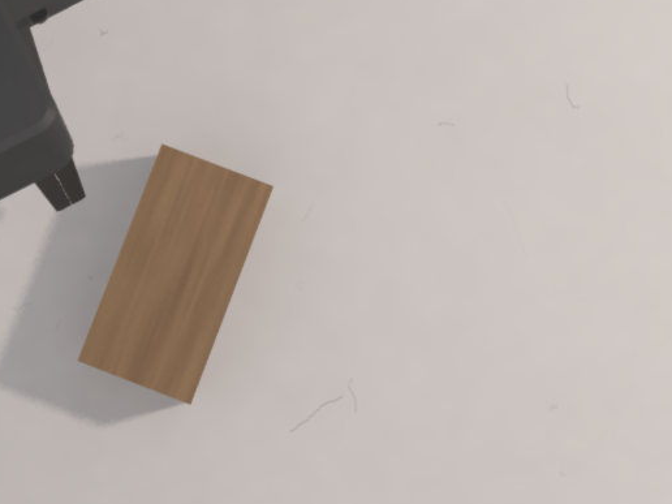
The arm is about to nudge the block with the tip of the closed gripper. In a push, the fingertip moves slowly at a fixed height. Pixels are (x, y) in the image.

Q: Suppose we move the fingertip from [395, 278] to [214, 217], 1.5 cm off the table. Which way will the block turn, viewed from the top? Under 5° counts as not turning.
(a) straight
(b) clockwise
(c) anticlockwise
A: c
